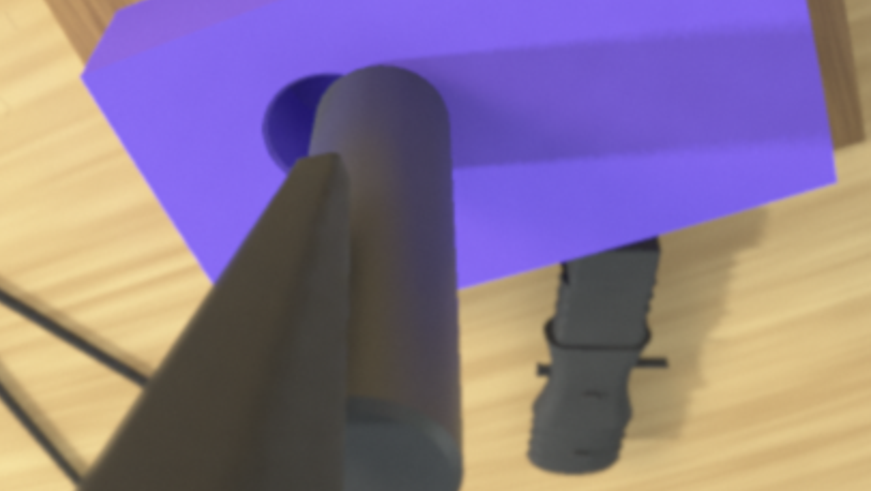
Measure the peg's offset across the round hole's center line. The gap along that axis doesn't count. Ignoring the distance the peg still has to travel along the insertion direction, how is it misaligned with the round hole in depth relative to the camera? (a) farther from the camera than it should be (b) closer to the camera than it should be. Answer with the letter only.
b
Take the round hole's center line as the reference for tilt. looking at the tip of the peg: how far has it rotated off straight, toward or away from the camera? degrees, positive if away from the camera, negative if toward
+5.7°
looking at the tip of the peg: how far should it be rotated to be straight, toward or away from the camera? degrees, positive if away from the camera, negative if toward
-5.7°
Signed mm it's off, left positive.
-6 mm
